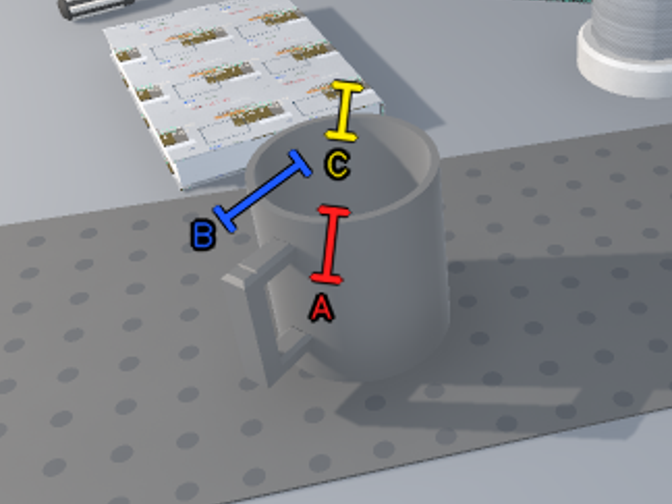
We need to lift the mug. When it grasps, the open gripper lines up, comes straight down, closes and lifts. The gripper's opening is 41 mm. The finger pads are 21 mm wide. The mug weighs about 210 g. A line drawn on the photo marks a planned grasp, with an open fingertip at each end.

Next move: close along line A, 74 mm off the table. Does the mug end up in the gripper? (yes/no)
yes
